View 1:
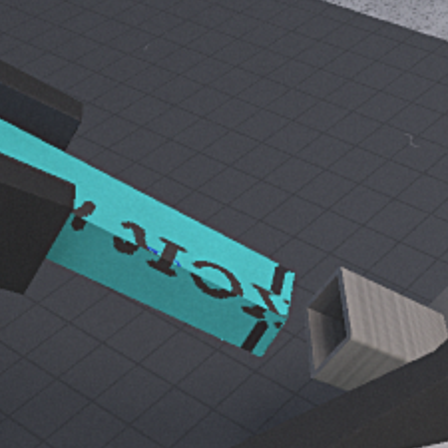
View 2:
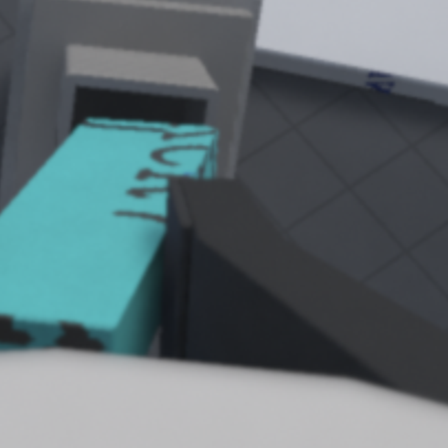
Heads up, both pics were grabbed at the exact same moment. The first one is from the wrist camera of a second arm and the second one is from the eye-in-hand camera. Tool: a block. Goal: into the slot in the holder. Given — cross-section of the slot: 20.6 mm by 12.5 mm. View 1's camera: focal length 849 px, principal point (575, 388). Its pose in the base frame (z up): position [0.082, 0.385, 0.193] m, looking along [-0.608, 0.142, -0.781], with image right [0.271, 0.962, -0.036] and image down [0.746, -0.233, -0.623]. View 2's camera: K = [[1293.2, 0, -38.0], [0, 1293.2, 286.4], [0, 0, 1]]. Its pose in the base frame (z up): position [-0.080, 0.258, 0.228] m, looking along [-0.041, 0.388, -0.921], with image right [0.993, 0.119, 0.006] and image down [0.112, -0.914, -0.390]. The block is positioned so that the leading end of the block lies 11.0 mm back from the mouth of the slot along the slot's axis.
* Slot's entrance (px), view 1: (326, 321)
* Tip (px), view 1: (279, 314)
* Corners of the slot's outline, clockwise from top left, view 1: (337, 274), (346, 336), (314, 370), (307, 307)
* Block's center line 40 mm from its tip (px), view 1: (90, 221)
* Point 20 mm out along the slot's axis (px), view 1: (245, 287)
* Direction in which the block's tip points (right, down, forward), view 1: [0.77, 0.42, 0.48]
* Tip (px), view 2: (149, 160)
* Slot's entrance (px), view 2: (136, 131)
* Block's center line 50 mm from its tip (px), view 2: (71, 282)
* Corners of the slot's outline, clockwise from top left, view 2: (75, 85), (208, 99), (196, 177), (65, 163)
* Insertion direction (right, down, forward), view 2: [0.08, -0.32, 0.94]
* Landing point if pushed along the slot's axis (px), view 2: (145, 144)
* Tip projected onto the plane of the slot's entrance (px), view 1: (322, 331)

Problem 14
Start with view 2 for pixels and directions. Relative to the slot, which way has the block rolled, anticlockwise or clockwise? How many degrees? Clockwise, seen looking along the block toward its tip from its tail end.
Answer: Anticlockwise, 6°

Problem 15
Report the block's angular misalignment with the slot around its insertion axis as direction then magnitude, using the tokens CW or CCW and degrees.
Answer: CCW 6

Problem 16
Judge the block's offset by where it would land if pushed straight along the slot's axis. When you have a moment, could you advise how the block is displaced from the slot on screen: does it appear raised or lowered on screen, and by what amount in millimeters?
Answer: Lowered, 2 mm

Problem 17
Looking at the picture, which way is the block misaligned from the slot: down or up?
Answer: Down

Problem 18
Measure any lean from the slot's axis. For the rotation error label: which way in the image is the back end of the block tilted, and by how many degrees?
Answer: Left, 14°

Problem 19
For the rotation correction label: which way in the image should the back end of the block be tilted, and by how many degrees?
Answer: Right, 14°

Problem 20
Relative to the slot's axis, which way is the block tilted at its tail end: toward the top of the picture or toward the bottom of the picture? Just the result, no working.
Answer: Down

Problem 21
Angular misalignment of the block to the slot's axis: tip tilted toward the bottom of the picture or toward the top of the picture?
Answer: Up

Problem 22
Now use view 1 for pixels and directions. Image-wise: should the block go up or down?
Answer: Up

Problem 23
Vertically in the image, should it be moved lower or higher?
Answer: Higher
